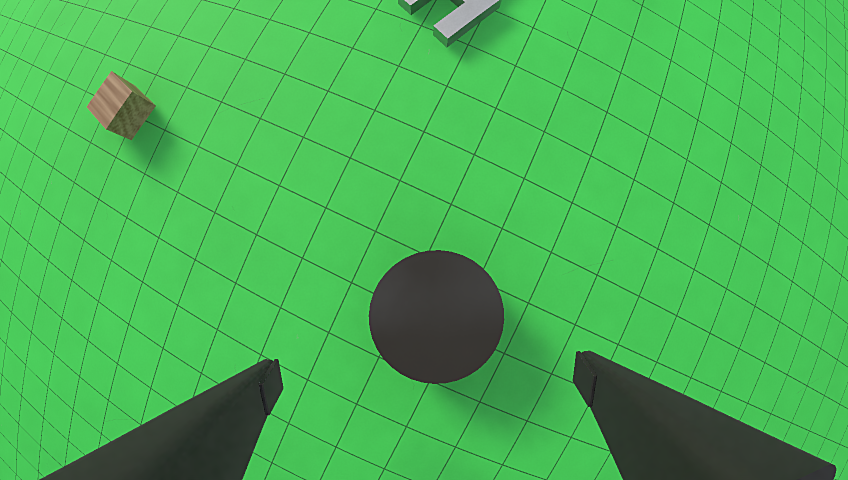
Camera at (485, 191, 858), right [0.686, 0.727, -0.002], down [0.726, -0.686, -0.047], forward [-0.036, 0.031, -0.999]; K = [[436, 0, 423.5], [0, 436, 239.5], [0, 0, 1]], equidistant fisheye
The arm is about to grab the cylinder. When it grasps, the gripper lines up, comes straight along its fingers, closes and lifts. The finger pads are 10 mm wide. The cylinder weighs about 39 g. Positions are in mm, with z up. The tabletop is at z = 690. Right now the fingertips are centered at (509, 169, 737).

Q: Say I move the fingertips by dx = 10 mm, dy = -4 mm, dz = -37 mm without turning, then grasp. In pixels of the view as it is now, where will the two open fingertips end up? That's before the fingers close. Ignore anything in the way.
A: (322, 375) and (549, 368)

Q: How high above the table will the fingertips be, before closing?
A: 10 mm

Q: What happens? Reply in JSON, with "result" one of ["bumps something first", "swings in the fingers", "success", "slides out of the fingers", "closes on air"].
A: {"result": "slides out of the fingers"}

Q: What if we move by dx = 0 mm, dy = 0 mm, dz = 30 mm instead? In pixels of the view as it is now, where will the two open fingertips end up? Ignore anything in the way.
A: (241, 405) and (615, 395)

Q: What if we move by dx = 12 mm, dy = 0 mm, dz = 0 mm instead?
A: (308, 402) and (596, 391)

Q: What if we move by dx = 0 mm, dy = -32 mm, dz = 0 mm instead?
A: (219, 432) and (495, 439)

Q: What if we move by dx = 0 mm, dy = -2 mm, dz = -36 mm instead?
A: (307, 354) and (538, 348)
